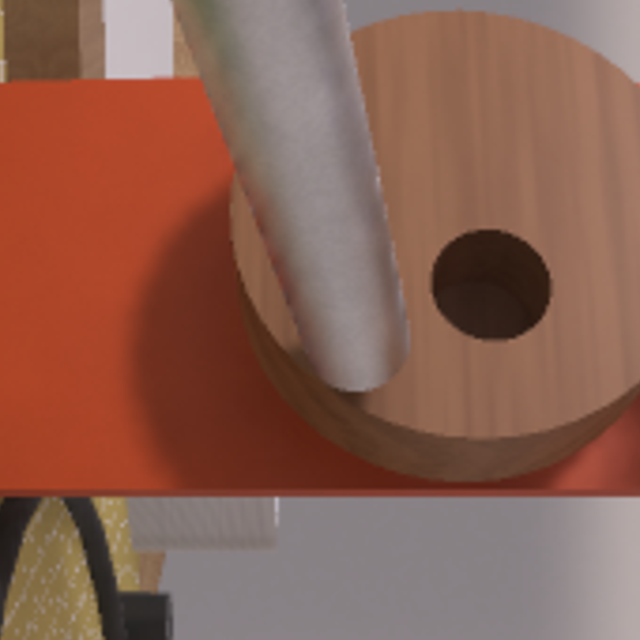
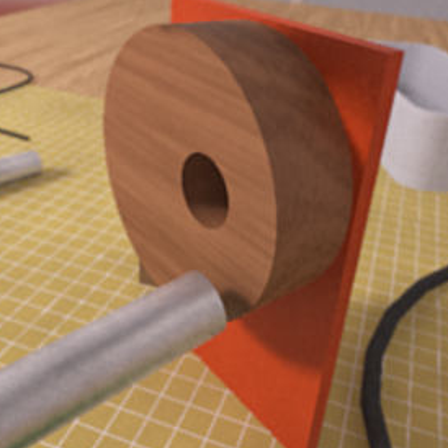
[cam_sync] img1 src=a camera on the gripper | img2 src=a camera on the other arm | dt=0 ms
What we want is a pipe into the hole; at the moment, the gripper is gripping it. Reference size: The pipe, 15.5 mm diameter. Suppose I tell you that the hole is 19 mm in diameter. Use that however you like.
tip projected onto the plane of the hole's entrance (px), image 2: (229, 290)
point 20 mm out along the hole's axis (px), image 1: (508, 228)

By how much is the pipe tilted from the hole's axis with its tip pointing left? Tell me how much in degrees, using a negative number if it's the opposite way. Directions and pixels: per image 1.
-9

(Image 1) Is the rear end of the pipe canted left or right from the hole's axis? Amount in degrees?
9° left

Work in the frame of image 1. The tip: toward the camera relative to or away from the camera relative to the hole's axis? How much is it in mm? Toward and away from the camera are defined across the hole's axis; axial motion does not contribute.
16.8 mm toward

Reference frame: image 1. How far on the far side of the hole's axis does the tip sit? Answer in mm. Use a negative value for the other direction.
-16.8
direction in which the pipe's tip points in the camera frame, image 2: [0.80, -0.34, 0.49]
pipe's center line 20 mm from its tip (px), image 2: (129, 344)
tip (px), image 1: (357, 342)
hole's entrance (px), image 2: (203, 191)
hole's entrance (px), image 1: (491, 284)
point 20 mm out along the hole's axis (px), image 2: (128, 213)
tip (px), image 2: (206, 301)
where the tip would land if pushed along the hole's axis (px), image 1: (356, 358)
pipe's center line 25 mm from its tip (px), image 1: (336, 267)
